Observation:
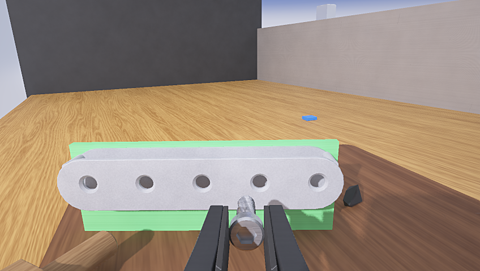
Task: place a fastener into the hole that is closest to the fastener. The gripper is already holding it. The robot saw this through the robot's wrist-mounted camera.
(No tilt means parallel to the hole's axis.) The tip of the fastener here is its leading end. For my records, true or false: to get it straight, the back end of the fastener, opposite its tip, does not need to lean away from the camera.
False
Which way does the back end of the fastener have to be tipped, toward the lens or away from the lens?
Away from the lens
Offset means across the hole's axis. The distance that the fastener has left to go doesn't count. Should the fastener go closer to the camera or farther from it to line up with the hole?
Farther
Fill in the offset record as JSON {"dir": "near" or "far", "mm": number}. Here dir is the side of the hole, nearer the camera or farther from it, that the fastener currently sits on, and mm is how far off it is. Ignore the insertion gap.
{"dir": "near", "mm": 5.4}
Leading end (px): [246, 203]
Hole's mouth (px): [260, 183]
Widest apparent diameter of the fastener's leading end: 17 px
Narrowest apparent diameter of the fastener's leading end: 16 px
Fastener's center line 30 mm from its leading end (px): [246, 233]
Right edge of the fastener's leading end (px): [254, 202]
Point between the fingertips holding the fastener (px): [246, 225]
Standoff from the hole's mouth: 31.6 mm
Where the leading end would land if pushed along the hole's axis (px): [245, 174]
